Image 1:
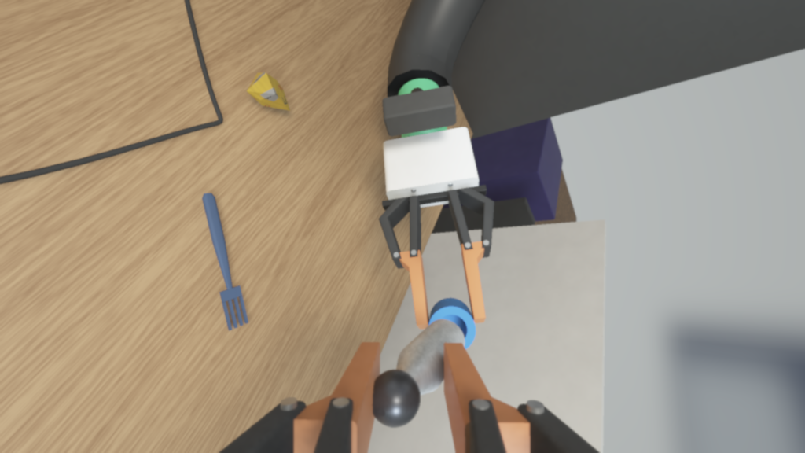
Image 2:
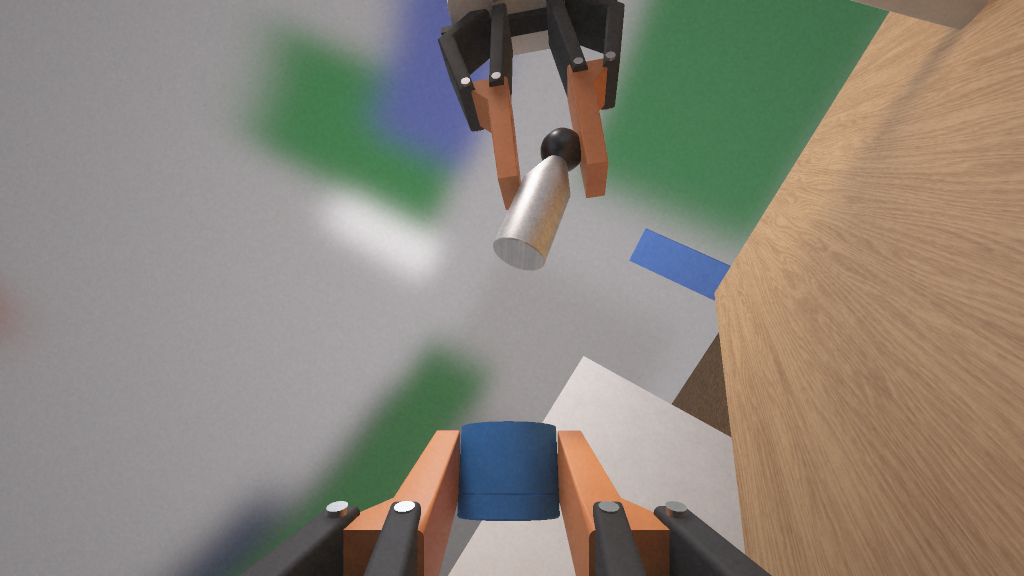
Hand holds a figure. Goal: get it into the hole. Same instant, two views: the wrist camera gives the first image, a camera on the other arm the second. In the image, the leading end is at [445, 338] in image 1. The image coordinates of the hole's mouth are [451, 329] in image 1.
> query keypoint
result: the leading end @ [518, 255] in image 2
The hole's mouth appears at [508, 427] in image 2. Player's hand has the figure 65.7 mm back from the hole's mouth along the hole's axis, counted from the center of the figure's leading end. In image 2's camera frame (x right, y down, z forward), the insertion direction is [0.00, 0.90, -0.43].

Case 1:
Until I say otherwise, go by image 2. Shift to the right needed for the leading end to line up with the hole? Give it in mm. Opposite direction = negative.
-3.8
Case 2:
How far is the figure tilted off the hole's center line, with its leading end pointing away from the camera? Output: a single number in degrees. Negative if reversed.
-1
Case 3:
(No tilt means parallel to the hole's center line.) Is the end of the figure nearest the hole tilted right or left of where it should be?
left
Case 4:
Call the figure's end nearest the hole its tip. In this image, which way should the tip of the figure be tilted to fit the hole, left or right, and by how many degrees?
Right, 20 degrees
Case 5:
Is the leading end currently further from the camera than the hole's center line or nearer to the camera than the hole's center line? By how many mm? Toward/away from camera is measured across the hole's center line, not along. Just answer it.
16.6 mm nearer
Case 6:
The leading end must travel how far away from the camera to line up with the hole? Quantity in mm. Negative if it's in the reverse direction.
+16.6
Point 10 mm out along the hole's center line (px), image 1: [452, 334]
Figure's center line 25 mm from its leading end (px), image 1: [429, 357]
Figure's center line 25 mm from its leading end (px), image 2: [537, 209]
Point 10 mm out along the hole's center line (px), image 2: [508, 400]
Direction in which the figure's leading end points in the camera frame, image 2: [-0.34, 0.84, -0.42]
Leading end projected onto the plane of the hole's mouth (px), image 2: [519, 421]
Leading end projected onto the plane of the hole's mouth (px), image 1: [443, 308]
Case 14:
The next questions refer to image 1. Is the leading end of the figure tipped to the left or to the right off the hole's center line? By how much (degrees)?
20° right
